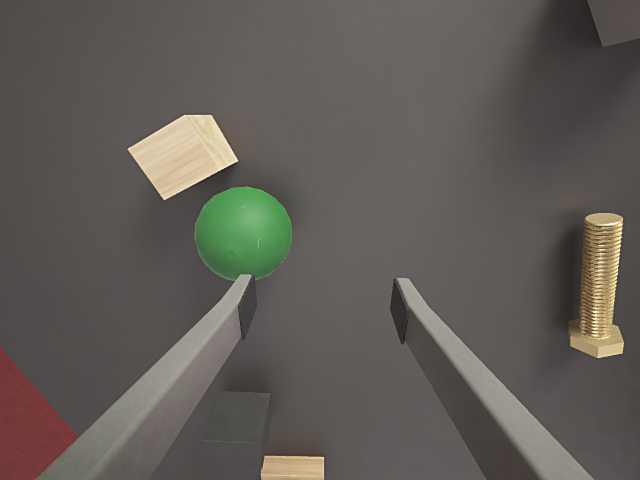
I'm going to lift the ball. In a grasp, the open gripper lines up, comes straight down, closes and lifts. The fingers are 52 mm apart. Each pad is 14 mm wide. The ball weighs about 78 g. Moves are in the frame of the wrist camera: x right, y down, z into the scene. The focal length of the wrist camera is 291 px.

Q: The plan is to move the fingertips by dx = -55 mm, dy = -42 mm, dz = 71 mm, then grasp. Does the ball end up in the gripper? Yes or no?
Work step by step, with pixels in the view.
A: Open fingertips: [192, 203] and [275, 205]
Their height above the table: 36 mm
Way in: a finger hits the ball at [273, 221].
Answer: No
